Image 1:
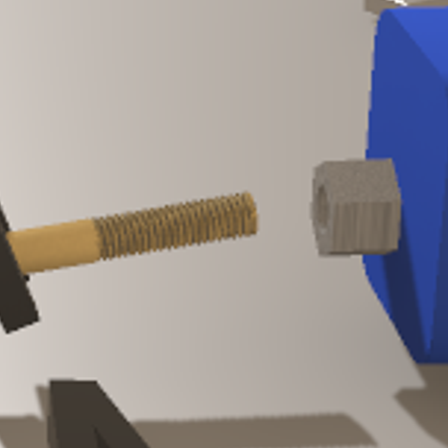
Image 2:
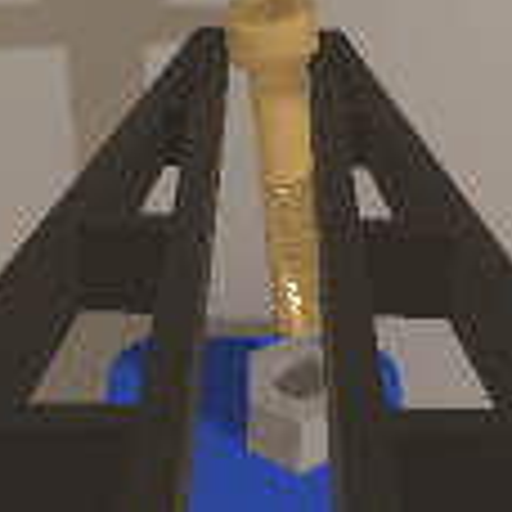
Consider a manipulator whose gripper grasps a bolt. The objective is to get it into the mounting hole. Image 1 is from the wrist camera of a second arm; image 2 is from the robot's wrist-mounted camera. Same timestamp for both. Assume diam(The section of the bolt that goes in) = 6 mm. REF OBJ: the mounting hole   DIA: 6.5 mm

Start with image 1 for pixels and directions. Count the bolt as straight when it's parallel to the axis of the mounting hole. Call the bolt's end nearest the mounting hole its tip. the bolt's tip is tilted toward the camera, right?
no

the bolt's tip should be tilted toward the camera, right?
yes

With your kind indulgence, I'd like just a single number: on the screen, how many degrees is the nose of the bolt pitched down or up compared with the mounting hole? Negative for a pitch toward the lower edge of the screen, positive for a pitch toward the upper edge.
+7°

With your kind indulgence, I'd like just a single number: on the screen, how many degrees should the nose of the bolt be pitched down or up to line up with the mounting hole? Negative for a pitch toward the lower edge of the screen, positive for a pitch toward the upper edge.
-7°

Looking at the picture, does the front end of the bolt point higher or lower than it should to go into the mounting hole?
higher
